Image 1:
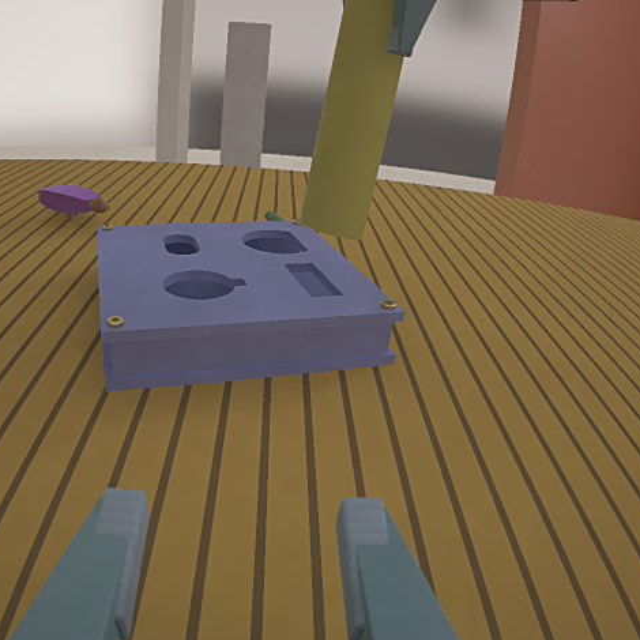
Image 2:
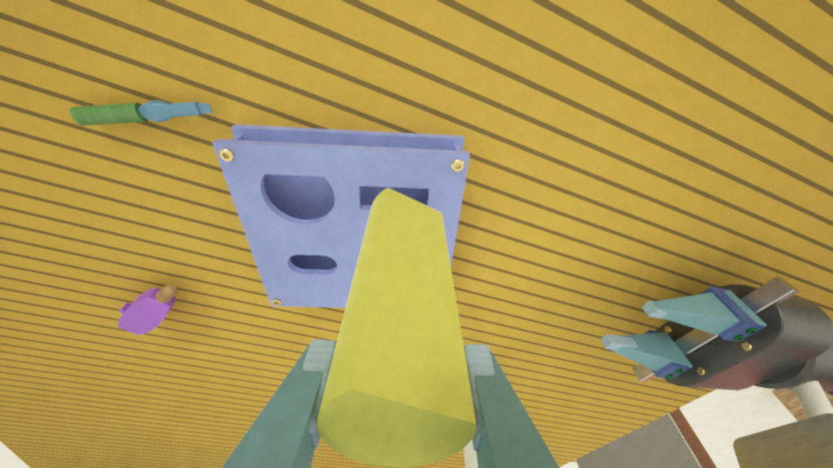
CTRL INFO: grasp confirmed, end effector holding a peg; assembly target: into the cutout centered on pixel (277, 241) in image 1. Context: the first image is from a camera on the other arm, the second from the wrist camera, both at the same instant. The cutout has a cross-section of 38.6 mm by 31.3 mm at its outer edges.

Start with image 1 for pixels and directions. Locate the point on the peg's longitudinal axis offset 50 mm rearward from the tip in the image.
[364, 113]

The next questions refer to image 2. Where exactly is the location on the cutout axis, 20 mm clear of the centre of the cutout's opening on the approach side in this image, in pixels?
[287, 216]

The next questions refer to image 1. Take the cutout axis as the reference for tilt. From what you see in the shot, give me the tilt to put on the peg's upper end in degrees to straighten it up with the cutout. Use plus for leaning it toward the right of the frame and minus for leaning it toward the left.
-5.9°

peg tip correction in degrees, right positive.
5.9

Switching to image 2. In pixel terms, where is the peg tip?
[406, 217]

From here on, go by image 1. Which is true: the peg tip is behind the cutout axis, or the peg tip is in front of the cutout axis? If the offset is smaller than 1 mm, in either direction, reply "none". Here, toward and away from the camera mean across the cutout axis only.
In front

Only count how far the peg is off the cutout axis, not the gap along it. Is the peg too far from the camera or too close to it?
Too close to the camera, by 51 mm.

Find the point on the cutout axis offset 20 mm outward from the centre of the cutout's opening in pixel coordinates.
[280, 204]

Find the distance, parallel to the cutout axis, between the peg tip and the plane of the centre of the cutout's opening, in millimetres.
26 mm

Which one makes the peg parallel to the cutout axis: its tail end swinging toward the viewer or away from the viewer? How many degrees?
Toward, 3.5°

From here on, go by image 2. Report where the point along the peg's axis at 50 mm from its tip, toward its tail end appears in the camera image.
[403, 286]

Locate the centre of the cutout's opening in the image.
[298, 195]

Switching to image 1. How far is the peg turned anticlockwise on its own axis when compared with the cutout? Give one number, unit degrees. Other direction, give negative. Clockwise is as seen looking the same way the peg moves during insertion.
-23.9

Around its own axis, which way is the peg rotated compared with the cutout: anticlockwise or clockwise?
Clockwise

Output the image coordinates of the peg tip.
[338, 227]

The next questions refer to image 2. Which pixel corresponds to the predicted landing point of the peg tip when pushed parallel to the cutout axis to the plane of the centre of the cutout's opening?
[406, 189]

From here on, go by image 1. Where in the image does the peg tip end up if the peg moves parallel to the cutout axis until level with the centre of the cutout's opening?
[331, 283]

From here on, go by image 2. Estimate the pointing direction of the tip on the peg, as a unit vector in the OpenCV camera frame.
[-0.01, -0.54, 0.84]

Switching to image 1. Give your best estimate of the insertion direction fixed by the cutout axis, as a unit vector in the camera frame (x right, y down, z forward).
[-0.08, 0.89, 0.46]
